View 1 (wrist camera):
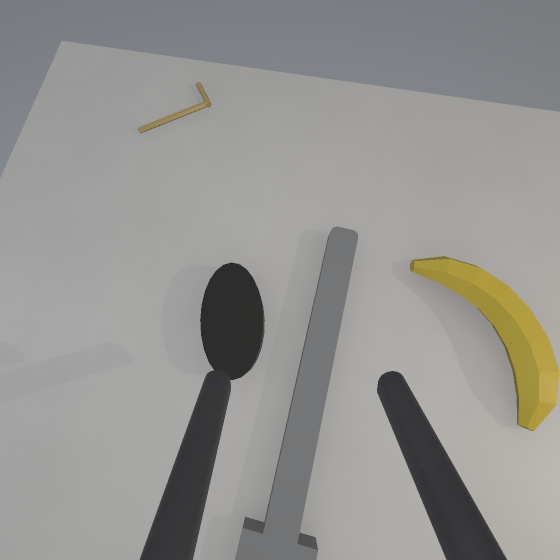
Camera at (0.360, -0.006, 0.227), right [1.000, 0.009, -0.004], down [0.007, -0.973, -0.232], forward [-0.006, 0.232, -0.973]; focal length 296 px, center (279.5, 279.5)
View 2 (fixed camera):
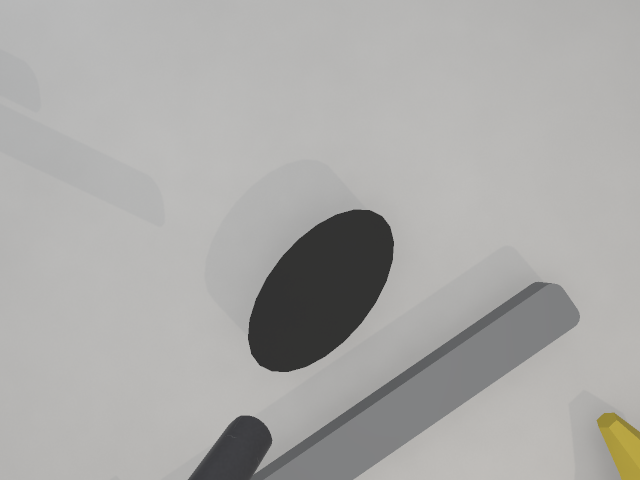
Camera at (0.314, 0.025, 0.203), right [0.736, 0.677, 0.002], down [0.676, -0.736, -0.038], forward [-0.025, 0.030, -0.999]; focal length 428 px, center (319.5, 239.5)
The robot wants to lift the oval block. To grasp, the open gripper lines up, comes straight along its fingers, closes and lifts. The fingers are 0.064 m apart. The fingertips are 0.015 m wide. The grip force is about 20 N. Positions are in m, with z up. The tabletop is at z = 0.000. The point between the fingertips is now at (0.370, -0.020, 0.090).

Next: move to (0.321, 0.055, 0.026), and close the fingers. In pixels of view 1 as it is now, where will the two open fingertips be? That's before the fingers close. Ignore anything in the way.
(183, 261) and (273, 261)

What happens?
The fingers miss it, and close on air.
